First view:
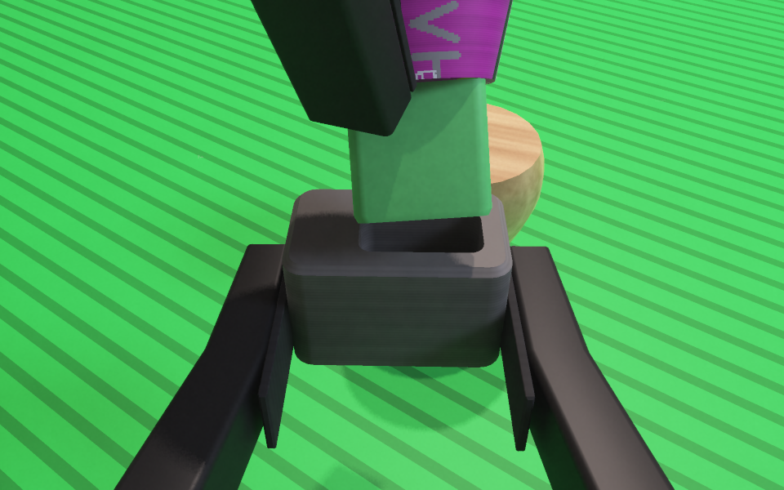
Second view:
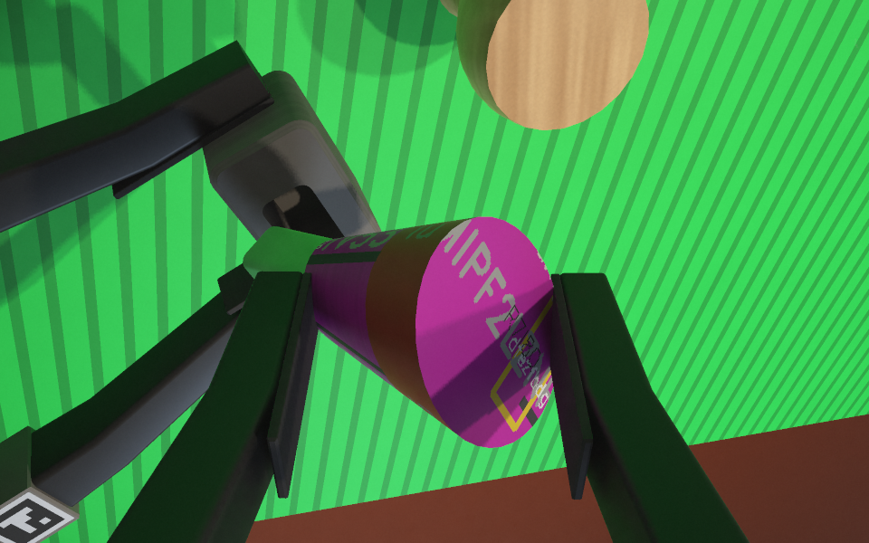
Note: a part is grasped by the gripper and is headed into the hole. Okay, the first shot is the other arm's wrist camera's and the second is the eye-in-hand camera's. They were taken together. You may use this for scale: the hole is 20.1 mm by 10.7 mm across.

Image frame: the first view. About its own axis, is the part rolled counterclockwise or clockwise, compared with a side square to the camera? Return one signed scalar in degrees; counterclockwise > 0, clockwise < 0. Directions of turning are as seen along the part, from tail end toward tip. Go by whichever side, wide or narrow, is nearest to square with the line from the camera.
-1
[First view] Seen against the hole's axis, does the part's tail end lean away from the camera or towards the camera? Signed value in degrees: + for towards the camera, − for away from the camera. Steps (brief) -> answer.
If it were straight, the part would be seen about 52° from end-on
It's seen about 86° from end-on
Its tail end leans 86 - 52 = 34° away from the camera, so its tip points towards the camera
So: -34
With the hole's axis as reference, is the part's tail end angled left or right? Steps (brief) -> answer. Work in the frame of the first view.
Tip at (423, 217)
30 mm back along its center line: (410, 7)
If it were straight, that would be at (430, 18)
The difference has a component of 22.1 px left
At about 7.68 px/mm, that's 22.1 / 7.68 = 2.9 mm
Its tail end leans asin(2.9 / 30) = 6° that way, so its tip points right
So: Left
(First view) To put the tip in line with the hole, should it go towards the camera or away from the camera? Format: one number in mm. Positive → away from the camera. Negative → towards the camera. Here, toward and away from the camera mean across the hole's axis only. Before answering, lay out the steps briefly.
The first view: tip at (423, 217), hole at (420, 230)
The second view: tip at (282, 275), hole at (307, 229)
Let g be the gap along the axis, d the offset away from the first view's camera, and s the offset to the right in the first view
s ≈ 0.3 mm
In the first view it looks 1.9 mm out along the axis: 0.77 g + 0.63 d = 1.9
In the second view it looks -7.4 mm across the axis (right is positive): 0.98 d + 0.19 s = -7.4
Solving: g = 8.7 mm, d = -7.6 mm
So: +7.6
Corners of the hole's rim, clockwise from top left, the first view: (360, 209), (480, 211), (485, 253), (357, 251)
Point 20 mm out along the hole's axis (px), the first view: (424, 123)
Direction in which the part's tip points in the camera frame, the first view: [0.07, 0.99, 0.10]
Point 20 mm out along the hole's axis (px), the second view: (330, 292)
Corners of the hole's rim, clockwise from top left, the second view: (257, 208), (306, 180), (352, 248), (308, 273)
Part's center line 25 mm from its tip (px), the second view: (371, 301)
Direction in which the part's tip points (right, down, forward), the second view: [-0.73, -0.17, 0.66]
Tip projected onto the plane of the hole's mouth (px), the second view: (274, 248)
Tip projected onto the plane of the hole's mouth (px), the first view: (421, 262)
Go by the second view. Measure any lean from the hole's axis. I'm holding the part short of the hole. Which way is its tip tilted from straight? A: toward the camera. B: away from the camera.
B
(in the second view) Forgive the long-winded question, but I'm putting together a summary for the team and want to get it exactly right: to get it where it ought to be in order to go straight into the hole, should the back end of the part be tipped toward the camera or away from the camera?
Away
